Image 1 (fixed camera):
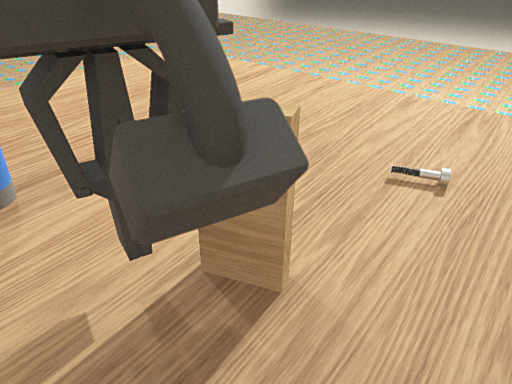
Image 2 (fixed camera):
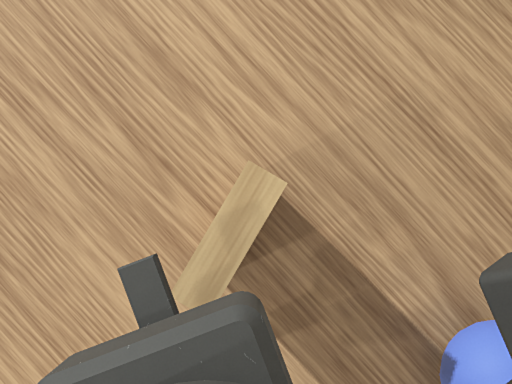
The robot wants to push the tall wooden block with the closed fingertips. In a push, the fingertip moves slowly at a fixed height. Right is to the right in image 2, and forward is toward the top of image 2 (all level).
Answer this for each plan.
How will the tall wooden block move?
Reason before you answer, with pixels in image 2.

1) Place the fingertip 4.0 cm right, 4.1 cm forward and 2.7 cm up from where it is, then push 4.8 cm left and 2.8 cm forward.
Center of mass: [234, 230]
Path: [321, 282] to [214, 219]
The push is 5.6 cm up, and the edge of the base is 0.8 cm past the center of mass.
Tipping takes table friction over about 0.1, and most tables have more.
Answer: It starts to tip over.
